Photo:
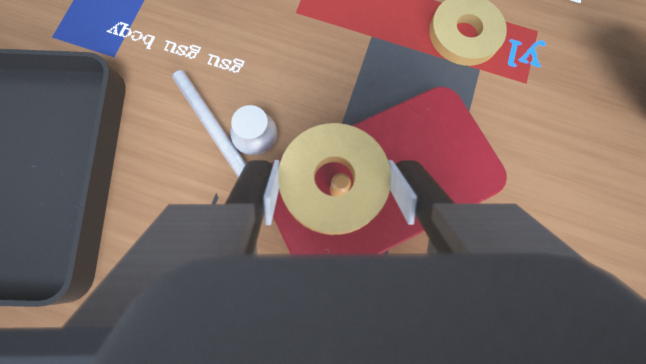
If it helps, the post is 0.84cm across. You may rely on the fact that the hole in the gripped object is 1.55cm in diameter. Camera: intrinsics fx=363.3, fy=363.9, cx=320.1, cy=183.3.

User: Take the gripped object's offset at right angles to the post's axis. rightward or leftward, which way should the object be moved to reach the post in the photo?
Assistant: rightward
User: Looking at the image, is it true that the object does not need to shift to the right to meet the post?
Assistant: No
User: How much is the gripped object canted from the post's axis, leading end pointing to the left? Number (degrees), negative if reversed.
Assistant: -1
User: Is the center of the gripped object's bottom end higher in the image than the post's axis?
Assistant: no
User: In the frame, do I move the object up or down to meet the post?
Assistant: up
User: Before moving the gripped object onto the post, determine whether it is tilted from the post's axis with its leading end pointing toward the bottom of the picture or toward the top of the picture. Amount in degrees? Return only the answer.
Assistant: 0 deg
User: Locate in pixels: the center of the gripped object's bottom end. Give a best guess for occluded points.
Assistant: [333, 180]
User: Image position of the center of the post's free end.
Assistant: [341, 182]
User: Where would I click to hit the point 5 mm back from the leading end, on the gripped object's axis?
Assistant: [334, 177]
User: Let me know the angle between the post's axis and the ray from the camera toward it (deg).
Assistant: 14 deg
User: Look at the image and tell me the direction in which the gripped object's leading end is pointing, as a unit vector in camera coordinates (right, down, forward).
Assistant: [0.00, 0.23, 0.97]
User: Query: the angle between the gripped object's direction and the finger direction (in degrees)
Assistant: 35 deg
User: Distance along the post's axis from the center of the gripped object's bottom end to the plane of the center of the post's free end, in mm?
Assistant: Unclear when looking along the axis: probably 0 to 17 mm. A look from the side would help.
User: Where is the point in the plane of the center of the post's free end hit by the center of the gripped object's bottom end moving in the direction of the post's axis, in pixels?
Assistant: [332, 187]
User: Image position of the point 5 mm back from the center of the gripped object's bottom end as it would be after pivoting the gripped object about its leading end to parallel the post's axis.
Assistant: [334, 177]
